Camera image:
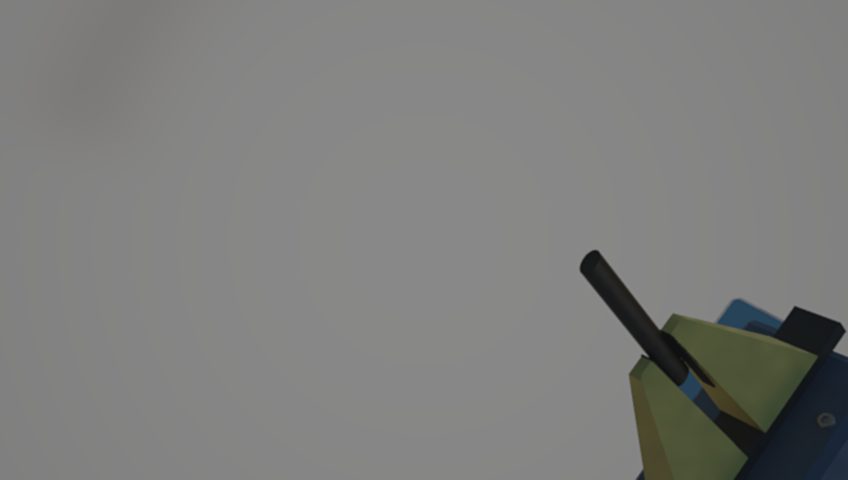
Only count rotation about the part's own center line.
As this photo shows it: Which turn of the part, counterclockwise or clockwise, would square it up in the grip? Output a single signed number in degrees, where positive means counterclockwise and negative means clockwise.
-18.5
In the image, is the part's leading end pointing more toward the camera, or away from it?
Toward
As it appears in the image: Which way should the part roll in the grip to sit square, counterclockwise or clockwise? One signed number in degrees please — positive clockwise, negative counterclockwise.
18.5
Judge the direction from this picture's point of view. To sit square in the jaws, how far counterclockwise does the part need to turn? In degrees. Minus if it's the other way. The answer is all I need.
-18.5
